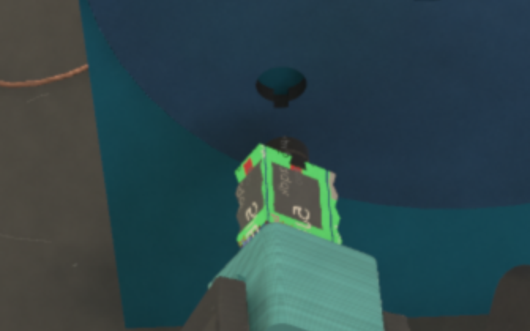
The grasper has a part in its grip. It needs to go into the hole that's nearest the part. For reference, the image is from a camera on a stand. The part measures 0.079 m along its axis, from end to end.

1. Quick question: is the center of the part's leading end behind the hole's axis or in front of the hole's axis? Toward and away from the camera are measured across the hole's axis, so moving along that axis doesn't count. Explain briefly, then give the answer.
Leading end at [284, 152], hole at [281, 84]
Gap along the axis ≈ 16.7 mm
Pushed straight in, it lands at [282, 111]
Its miss has a component of 26.4 px away from the viewer
Scale that way ≈ 2.3 px/mm
Offset = 26.4 / 2.3 = 11.5 mm
Answer: Behind
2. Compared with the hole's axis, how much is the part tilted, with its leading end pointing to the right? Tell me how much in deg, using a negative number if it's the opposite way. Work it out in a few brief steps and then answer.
Leading end at [284, 152]
50 mm back along its center line: [292, 286]
If it were straight, that would be at [291, 289]
The difference has a component of 1.3 px to the right
At about 3.66 px/mm, that's 1.3 / 3.66 = 0.4 mm
Its tail end leans asin(0.4 / 50) = 0° that way
Answer: 0
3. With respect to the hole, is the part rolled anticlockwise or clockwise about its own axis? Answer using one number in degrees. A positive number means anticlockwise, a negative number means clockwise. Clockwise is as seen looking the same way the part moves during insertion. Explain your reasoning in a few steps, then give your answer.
Across its leading end, its midline runs from [264, 144] to [303, 160]
Matched to the hole, that would run from [261, 153] to [307, 151]
So it's rolled about 33° clockwise
Answer: -33
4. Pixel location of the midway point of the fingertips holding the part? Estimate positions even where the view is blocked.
[294, 323]
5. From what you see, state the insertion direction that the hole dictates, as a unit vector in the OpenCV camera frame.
[-0.06, -0.75, 0.66]
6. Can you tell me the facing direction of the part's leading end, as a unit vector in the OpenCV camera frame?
[-0.07, -0.73, 0.67]
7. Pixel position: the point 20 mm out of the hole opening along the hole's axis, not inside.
[283, 134]
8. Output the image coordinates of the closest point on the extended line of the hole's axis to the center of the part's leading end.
[283, 126]
